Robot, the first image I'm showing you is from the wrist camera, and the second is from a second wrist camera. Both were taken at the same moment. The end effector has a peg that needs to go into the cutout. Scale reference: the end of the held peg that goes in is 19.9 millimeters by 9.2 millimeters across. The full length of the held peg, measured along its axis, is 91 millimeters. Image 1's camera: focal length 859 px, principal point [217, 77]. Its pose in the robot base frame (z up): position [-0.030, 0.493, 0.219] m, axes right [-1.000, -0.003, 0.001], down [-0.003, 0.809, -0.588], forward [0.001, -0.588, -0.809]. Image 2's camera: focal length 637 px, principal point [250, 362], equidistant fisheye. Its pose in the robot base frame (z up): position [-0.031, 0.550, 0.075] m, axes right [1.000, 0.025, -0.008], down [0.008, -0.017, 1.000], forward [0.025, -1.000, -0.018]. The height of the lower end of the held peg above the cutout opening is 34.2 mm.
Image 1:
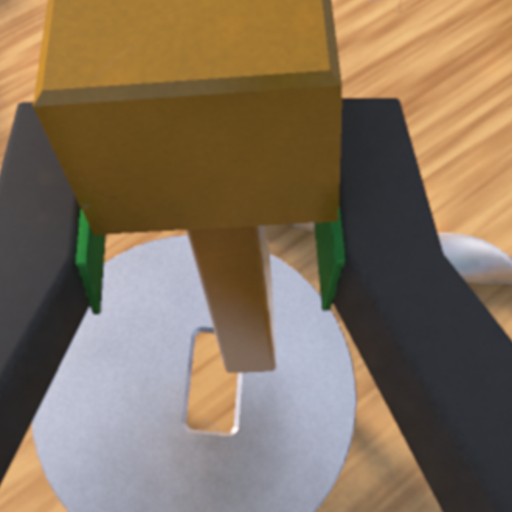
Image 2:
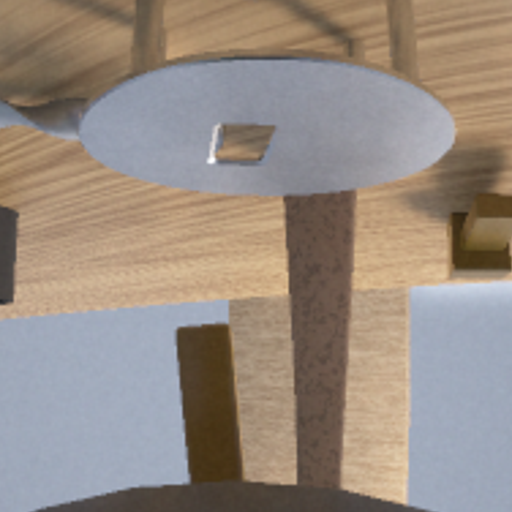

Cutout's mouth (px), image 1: [214, 379]
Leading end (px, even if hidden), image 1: [248, 318]
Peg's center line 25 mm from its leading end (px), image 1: [238, 260]
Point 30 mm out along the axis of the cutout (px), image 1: [213, 330]
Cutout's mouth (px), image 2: [242, 146]
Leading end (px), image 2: [205, 327]
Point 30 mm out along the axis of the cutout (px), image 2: [241, 304]
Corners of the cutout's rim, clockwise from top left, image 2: [219, 124], [278, 127], [262, 165], [212, 163]
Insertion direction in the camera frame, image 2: [0.01, -1.00, 0.02]
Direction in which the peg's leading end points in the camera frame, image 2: [-0.09, -1.00, 0.00]
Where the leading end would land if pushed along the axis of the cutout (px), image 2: [208, 147]
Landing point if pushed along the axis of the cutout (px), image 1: [244, 376]
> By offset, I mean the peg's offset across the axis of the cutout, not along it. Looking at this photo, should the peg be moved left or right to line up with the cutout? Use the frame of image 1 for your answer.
It should be moved left.
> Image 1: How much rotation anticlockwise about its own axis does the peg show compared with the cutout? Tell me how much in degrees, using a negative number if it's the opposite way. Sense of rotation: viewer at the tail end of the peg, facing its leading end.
6
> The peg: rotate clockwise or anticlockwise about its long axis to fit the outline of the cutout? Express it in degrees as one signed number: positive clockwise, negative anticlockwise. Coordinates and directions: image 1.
6
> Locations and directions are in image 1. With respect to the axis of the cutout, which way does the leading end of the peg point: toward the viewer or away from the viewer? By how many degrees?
0°
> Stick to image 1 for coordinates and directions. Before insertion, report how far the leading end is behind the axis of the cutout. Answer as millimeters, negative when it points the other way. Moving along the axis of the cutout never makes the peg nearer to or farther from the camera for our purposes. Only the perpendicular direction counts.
1
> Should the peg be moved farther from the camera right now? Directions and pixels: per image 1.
No
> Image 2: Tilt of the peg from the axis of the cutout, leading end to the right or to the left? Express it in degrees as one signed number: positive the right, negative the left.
-6
